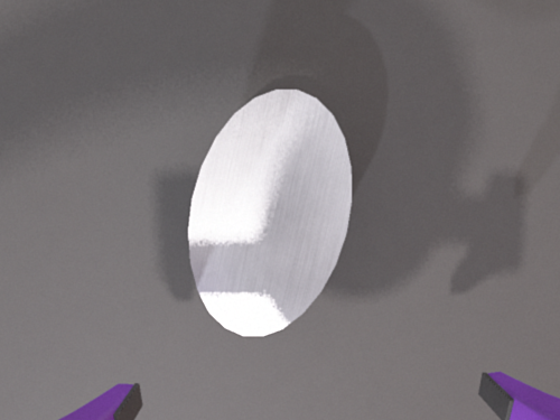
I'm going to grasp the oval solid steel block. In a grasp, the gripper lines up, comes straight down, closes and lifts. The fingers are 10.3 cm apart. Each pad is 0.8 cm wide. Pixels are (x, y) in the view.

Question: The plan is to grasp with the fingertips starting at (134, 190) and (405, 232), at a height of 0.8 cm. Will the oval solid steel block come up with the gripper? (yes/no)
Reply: yes
